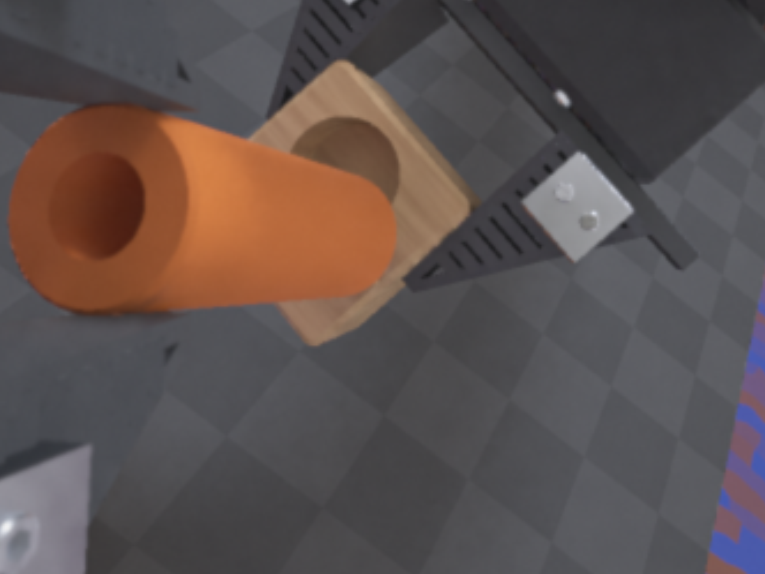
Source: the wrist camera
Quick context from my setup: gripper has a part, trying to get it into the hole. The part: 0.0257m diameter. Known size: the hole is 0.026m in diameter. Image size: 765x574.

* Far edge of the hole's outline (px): x=285, y=169
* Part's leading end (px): x=337, y=234
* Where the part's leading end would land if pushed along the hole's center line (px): x=350, y=234
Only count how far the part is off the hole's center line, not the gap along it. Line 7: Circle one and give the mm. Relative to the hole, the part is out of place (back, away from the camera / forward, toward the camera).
Forward, toward the camera, 3.2 mm
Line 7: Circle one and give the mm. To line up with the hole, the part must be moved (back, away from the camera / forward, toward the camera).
Back, away from the camera, 3.2 mm
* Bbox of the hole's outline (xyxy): [285, 116, 400, 233]
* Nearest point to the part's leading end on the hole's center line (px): x=329, y=171
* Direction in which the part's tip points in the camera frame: [0.18, 0.13, 0.98]
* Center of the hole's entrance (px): x=342, y=174
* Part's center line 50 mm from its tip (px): x=187, y=216
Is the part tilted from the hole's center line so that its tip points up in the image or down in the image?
Down
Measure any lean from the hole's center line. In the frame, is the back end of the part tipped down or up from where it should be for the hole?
up
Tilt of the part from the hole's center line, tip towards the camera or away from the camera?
Towards
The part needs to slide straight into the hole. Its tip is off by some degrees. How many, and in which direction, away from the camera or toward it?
6 degrees, toward the camera.
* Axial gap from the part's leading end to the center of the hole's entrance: 8.6 mm
